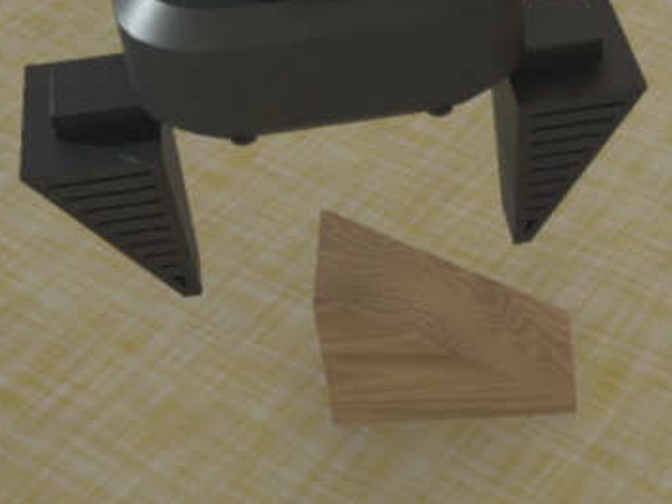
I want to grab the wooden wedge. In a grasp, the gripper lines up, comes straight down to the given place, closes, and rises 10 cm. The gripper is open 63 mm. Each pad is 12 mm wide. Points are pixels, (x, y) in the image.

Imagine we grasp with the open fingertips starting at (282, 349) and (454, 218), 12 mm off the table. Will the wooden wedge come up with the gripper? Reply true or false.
false
